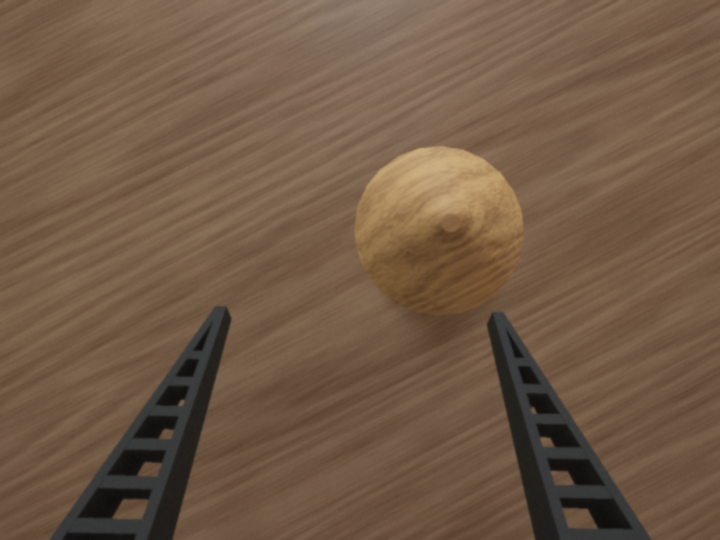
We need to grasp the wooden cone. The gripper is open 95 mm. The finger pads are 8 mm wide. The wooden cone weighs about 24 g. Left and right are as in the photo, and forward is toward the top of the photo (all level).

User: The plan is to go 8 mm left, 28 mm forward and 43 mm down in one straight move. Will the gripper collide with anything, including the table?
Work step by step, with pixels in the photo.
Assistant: Path of the gripper's tip: (359, 315) to (343, 249)
Height above the table: 36 mm to -7 mm
After 30 mm, a finger hits the wooden cone at (457, 282).
Answer: Yes.
